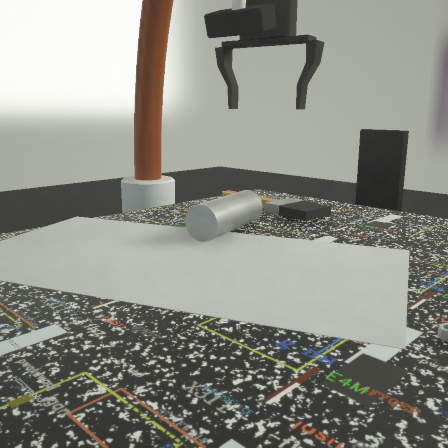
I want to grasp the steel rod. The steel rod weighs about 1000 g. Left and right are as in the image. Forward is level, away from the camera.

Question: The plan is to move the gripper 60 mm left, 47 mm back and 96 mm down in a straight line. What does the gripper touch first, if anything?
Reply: Nothing
